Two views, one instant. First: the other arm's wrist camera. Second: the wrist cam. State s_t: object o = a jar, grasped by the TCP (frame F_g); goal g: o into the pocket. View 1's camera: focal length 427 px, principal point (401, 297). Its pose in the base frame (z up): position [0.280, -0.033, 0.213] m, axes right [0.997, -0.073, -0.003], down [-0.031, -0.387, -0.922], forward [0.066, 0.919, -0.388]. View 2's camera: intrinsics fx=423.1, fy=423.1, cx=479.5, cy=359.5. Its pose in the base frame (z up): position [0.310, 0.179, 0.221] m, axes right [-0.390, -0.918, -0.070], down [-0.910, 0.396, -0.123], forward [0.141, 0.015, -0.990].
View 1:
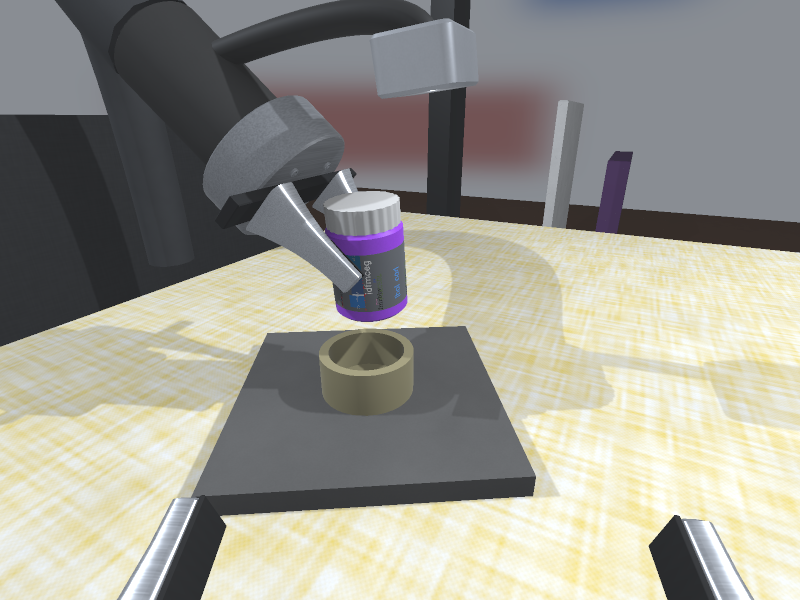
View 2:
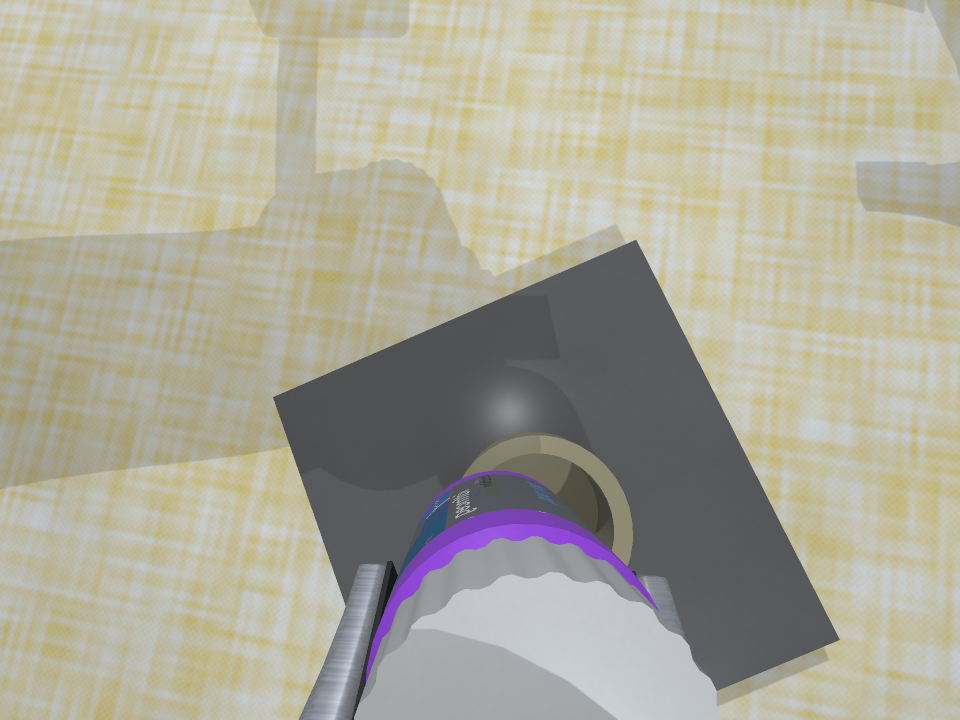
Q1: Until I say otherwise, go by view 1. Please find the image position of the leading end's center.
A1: (372, 305)
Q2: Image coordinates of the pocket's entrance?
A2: (366, 349)
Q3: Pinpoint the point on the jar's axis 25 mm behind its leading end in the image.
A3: (368, 266)
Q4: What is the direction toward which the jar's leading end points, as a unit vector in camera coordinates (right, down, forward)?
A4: [0.06, 0.88, 0.47]
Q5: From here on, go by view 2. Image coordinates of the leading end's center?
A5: (496, 555)
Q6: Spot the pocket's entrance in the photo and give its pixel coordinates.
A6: (539, 528)
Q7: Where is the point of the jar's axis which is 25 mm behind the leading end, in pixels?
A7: (506, 603)
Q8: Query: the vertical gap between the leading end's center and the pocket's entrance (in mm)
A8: 23.4 mm
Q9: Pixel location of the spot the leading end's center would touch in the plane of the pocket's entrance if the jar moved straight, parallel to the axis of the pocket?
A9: (499, 529)
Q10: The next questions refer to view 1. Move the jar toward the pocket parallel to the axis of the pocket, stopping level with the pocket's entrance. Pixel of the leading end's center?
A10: (373, 340)
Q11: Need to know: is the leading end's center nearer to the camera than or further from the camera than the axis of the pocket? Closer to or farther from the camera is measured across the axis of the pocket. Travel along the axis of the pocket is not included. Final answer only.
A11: further
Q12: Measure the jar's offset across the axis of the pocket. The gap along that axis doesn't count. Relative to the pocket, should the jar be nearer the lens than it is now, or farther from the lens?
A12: Nearer
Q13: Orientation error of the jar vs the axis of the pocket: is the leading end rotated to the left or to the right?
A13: right
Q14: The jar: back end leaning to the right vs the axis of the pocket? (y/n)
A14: no
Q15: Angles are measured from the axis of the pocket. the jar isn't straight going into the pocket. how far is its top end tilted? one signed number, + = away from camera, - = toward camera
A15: -5°
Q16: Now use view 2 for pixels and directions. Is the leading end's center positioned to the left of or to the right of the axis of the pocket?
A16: left
